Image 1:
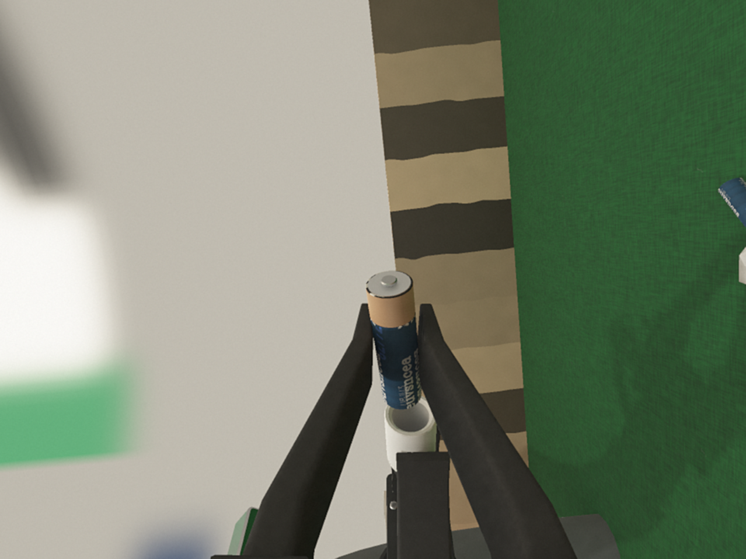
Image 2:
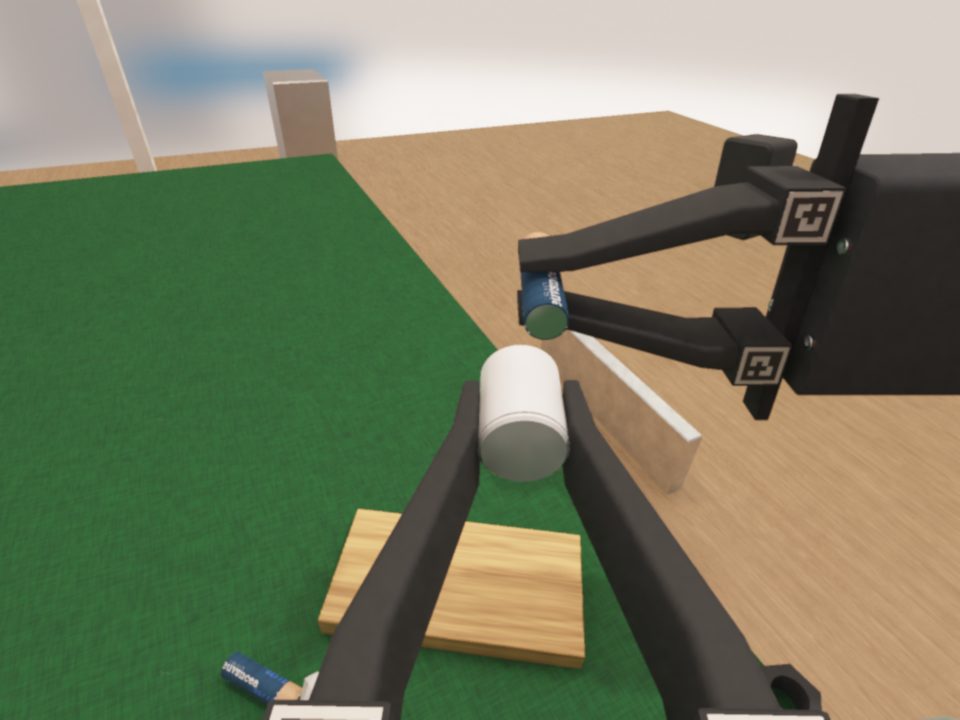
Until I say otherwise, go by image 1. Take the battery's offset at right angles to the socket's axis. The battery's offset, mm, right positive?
-3 mm
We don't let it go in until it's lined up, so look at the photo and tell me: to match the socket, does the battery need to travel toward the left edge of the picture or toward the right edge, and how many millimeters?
Toward the right edge, 3 mm
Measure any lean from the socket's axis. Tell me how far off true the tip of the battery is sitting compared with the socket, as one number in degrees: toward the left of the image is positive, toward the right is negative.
-3°
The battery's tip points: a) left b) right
b
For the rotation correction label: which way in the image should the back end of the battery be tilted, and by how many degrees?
Right, 3°
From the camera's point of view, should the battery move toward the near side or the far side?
Toward the far side.
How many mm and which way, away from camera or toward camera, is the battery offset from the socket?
9 mm toward the camera.
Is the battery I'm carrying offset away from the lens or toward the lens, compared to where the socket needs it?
It's offset toward the lens.
